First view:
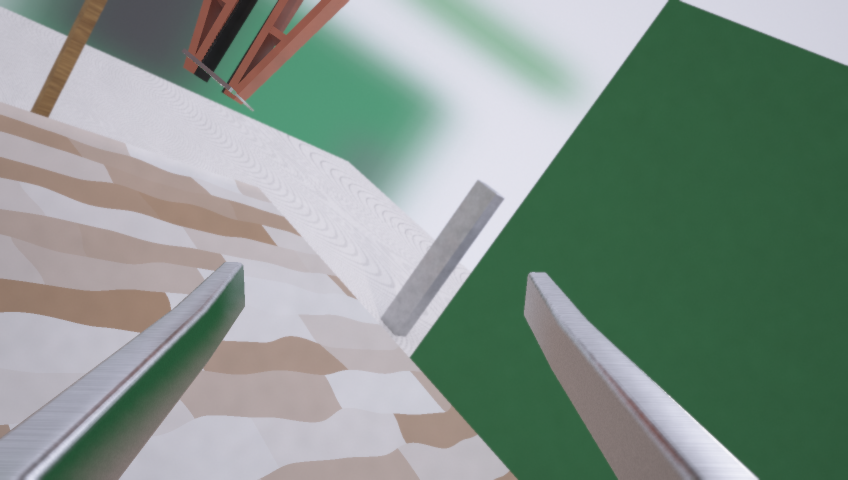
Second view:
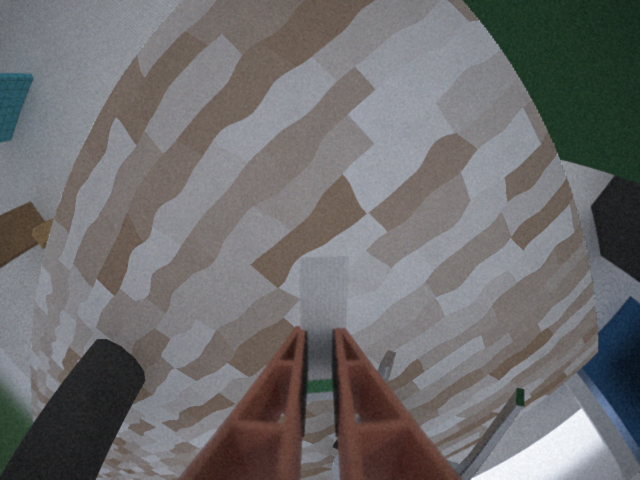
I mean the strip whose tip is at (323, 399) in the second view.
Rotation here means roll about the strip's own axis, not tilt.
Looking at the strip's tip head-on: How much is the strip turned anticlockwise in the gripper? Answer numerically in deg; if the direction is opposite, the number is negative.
-7
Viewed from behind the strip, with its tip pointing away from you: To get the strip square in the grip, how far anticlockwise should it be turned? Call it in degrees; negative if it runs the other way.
-7
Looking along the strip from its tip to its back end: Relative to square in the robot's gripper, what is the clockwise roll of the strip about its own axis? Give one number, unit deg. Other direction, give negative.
7
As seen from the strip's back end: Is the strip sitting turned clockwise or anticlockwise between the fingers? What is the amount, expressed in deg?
Anticlockwise, 7°
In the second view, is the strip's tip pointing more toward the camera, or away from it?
Away
